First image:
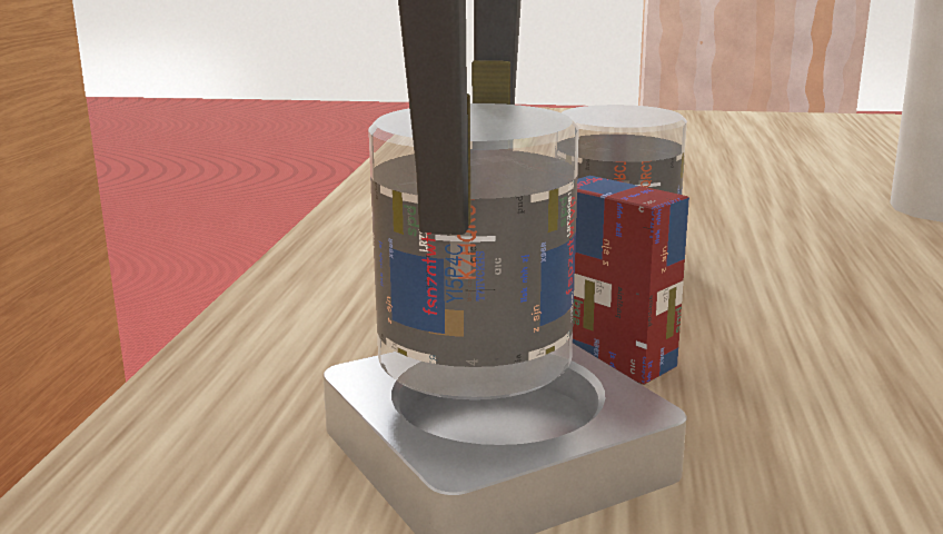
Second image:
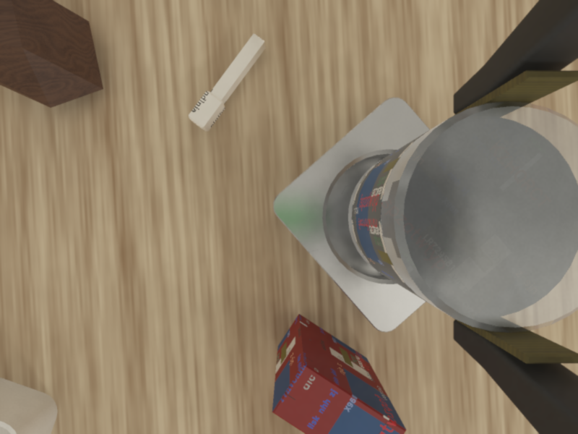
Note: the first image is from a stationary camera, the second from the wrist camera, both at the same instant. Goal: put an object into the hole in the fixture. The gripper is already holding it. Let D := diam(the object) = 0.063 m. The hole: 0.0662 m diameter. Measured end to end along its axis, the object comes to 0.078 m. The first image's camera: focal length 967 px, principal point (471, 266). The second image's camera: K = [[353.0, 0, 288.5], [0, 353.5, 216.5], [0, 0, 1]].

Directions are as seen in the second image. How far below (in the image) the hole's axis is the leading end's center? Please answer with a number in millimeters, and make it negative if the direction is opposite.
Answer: 0.1
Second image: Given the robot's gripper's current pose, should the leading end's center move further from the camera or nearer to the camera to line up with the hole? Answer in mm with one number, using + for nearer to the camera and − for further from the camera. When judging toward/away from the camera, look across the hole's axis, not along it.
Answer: 7.6
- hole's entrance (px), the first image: (497, 390)
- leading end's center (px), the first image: (475, 358)
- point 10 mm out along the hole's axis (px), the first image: (497, 363)
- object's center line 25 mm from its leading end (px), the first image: (474, 286)
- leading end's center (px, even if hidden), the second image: (411, 216)
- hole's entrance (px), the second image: (389, 216)
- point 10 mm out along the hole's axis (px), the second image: (395, 216)
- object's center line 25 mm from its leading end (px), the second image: (432, 216)
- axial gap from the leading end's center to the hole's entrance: 11.1 mm
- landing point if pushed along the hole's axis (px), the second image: (404, 216)
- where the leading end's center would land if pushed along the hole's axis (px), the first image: (475, 388)
